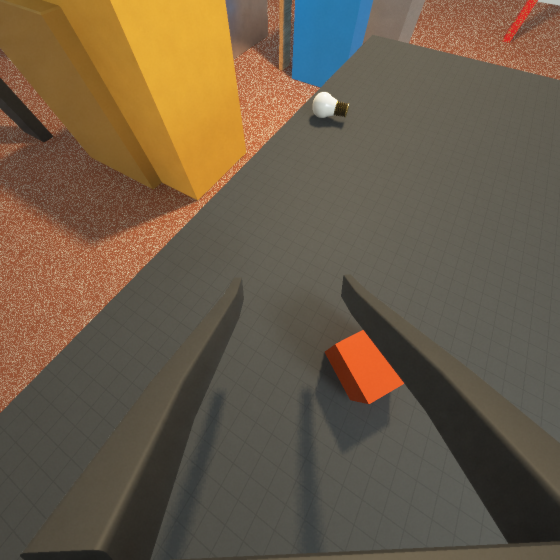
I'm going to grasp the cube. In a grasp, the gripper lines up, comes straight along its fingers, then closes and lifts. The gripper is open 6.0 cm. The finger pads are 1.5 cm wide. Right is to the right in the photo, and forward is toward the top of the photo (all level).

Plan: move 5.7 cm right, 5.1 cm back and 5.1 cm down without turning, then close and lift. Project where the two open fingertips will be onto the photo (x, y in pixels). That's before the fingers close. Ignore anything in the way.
(328, 383) and (412, 380)

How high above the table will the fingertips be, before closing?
1.9 cm

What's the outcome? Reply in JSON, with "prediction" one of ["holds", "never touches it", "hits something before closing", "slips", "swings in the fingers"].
{"prediction": "holds"}
